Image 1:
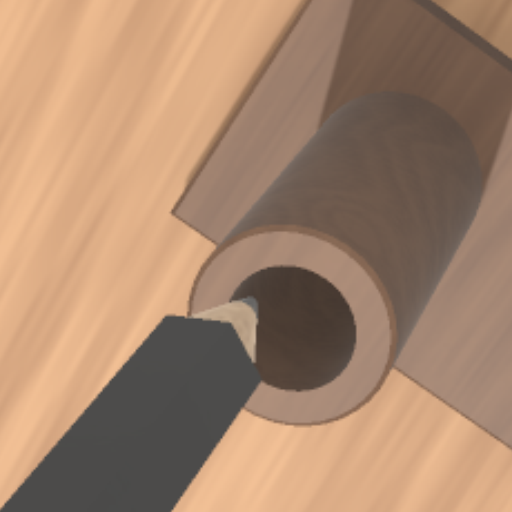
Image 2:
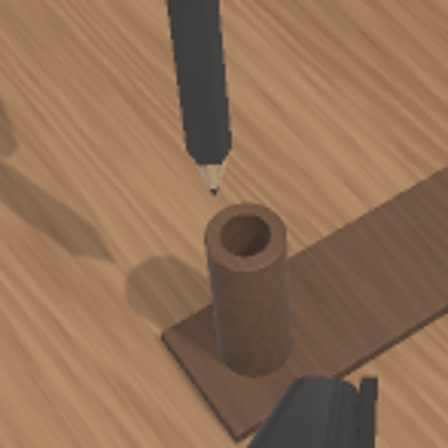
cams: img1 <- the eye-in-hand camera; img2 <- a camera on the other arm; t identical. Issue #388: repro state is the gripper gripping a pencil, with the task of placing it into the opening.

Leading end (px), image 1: [251, 302]
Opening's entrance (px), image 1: [290, 329]
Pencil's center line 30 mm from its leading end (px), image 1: [118, 475]
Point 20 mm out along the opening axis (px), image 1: [219, 431]
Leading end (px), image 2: [214, 194]
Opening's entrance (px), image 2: [245, 235]
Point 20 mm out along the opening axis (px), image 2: [239, 170]
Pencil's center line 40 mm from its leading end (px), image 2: [197, 46]
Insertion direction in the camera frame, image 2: [0.02, 0.60, 0.80]
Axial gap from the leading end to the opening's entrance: 10.4 mm
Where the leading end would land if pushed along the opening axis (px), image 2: [218, 226]
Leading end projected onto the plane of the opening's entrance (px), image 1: [286, 255]
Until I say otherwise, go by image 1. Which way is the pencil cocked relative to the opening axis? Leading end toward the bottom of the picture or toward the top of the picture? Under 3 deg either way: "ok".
ok
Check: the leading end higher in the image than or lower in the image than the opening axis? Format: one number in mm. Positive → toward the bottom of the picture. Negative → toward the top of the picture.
-5.5
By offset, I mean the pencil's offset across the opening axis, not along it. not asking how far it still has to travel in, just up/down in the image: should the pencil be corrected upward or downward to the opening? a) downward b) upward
a
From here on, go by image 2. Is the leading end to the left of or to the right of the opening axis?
Left
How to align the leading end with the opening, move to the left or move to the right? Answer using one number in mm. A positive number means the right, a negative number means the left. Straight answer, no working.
4.9
